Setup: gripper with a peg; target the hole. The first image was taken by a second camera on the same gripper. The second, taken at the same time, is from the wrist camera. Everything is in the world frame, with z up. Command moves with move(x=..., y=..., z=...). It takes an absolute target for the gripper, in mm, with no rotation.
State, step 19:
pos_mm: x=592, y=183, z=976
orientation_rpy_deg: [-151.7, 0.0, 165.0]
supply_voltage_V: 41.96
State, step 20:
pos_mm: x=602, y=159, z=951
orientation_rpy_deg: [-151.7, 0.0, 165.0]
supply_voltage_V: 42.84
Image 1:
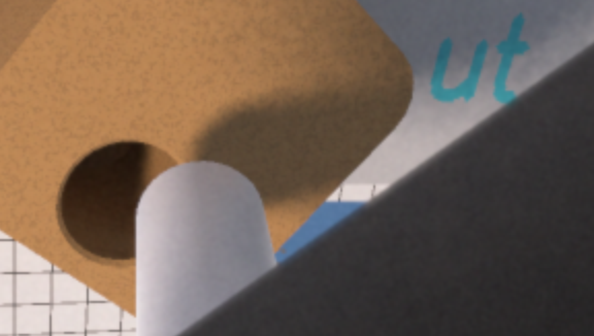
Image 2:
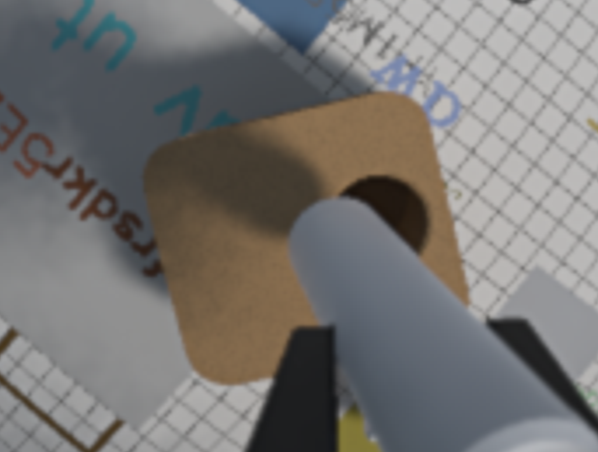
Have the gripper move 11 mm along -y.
move(x=602, y=148, z=951)
